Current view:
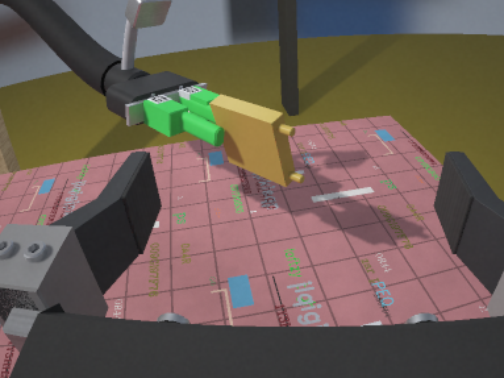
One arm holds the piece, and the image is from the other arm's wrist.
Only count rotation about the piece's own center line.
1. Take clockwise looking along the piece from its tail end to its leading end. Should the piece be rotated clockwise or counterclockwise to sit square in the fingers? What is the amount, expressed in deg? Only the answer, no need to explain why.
Counterclockwise, 19.6°
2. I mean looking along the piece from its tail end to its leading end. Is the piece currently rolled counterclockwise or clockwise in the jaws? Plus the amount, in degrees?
Clockwise, 19.6°
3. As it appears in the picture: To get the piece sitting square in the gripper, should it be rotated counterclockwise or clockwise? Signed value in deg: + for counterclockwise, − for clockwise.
-19.6
